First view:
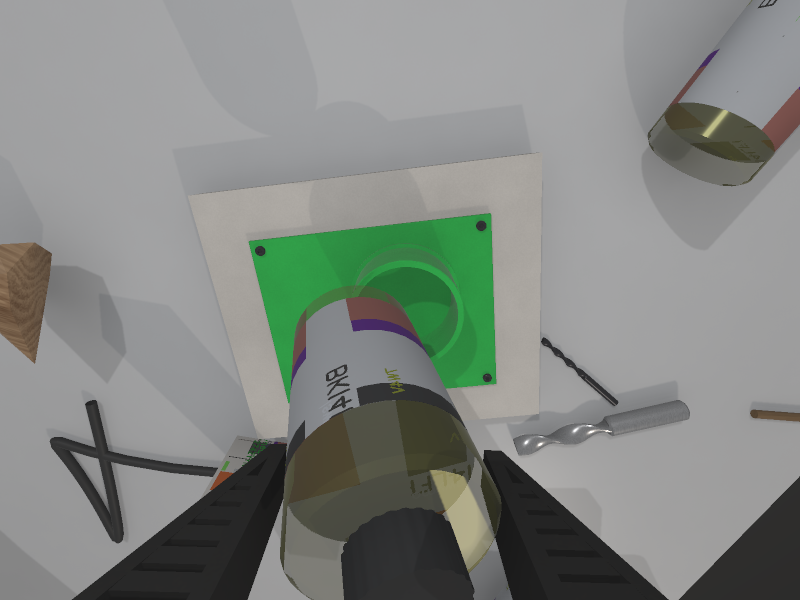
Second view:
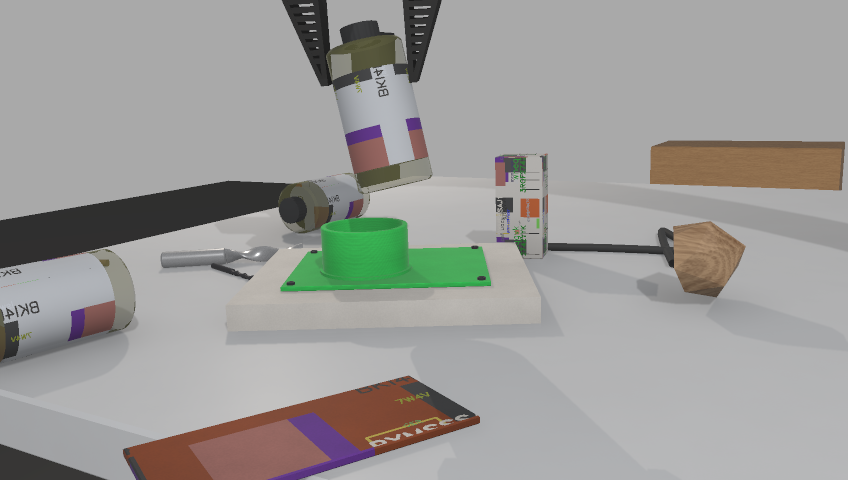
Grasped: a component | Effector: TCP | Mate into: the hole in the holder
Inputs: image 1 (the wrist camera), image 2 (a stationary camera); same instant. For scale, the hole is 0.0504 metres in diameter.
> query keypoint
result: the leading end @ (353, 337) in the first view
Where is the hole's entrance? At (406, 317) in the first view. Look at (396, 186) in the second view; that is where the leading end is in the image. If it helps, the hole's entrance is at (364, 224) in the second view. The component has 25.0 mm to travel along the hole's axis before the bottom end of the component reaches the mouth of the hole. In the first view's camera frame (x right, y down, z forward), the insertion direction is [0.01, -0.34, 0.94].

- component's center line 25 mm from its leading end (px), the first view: (361, 370)
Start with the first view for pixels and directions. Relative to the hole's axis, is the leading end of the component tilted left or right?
left
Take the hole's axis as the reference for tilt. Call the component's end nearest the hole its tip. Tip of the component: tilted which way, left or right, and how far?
12° to the left
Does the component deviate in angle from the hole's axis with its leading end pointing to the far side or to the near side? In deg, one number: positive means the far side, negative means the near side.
-3
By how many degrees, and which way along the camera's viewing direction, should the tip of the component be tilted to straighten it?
3° away from the camera
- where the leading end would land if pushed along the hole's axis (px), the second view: (397, 224)
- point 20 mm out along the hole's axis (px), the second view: (362, 194)
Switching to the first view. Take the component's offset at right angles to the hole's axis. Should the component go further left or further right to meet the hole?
right
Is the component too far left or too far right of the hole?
left
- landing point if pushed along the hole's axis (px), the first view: (359, 314)
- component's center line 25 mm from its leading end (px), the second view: (387, 147)
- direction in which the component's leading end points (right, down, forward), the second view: [0.23, 0.97, 0.09]
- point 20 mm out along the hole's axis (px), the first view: (406, 335)
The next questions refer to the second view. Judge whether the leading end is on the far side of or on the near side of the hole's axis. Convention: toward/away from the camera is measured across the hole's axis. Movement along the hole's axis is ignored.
near side
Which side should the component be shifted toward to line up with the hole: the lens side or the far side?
the far side
